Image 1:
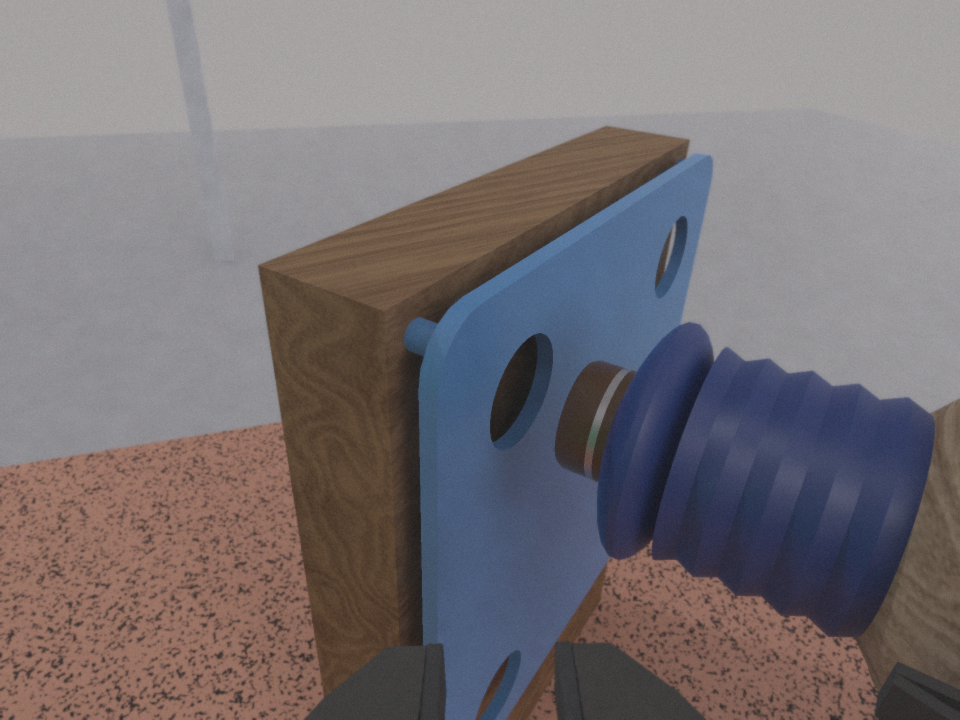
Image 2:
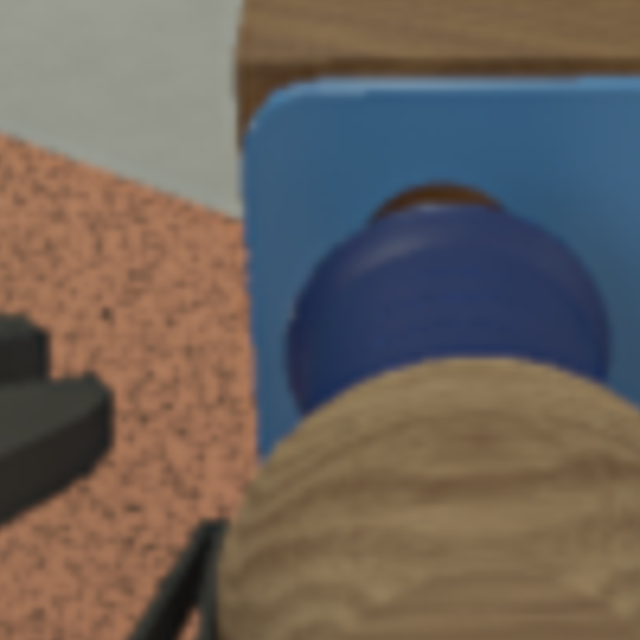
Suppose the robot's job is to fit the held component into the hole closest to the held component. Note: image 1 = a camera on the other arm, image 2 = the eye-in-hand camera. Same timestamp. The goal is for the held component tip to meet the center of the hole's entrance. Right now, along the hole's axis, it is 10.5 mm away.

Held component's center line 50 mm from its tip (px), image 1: (931, 538)
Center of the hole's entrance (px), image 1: (523, 392)
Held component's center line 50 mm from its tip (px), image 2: (468, 537)
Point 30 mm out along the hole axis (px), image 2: (446, 384)
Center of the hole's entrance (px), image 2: (440, 258)
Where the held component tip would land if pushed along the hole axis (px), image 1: (523, 391)
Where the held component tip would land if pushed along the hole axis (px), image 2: (440, 257)
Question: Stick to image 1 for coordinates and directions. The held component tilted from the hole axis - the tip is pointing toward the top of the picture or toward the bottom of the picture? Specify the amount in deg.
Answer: Down, 1°
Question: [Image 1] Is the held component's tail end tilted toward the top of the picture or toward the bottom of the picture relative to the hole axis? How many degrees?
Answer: Up, 1°
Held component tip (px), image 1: (578, 413)
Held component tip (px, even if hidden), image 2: (442, 298)
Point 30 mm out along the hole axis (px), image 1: (696, 459)
